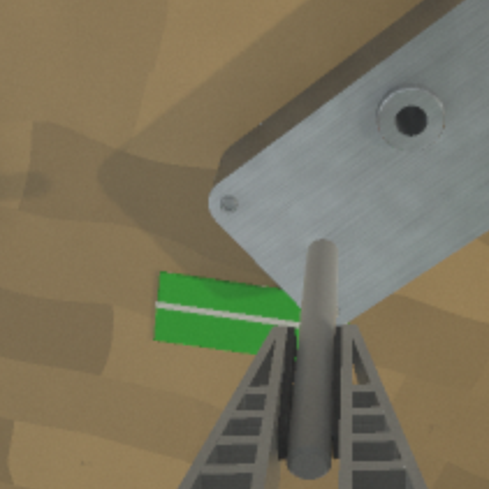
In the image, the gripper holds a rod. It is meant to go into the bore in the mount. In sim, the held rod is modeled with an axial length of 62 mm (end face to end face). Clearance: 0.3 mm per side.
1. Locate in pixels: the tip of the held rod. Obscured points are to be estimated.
(322, 251)
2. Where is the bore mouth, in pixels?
(411, 121)
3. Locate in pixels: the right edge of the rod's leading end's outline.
(335, 250)
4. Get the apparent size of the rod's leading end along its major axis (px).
25
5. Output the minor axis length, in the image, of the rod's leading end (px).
22
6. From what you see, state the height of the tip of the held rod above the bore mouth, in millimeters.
24.6
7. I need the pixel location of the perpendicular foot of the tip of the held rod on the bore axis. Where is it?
(418, 167)
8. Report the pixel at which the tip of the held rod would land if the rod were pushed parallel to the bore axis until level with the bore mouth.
(325, 197)
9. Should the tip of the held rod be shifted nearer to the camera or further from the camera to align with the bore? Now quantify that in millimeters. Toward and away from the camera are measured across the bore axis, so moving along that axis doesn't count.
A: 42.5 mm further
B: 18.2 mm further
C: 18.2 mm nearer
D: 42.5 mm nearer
C
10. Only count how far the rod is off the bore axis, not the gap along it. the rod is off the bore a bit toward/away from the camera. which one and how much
away, 18.2 mm
